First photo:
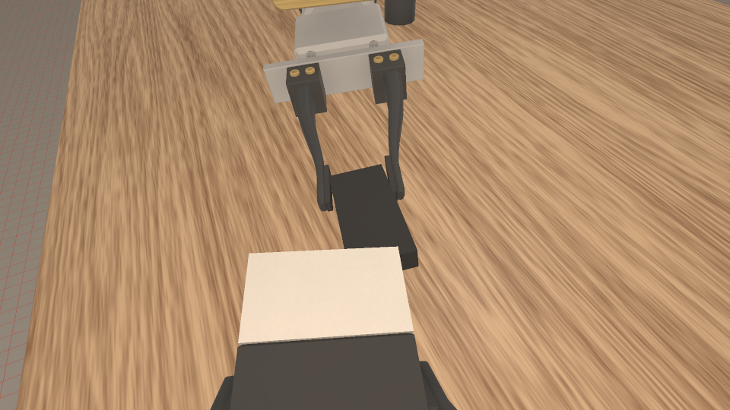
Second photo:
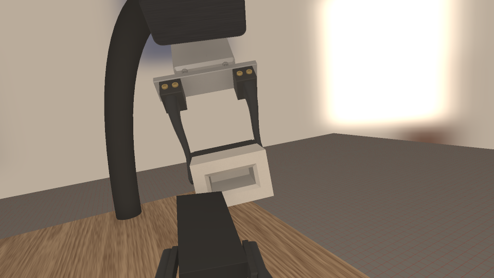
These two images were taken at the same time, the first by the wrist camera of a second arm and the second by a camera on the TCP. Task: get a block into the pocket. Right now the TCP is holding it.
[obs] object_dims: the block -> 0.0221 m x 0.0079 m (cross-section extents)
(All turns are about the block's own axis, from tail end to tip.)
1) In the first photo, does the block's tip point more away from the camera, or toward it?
Toward
